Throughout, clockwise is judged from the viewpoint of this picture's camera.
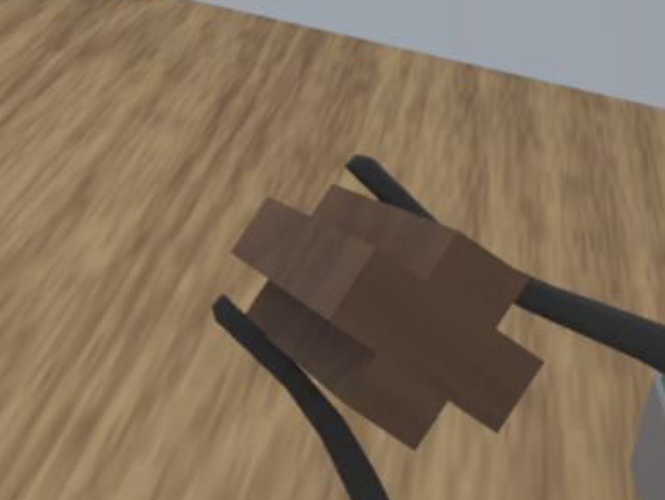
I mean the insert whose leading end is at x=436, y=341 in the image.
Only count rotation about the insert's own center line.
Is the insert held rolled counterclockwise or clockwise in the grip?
Counterclockwise

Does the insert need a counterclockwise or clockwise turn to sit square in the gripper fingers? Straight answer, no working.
Clockwise
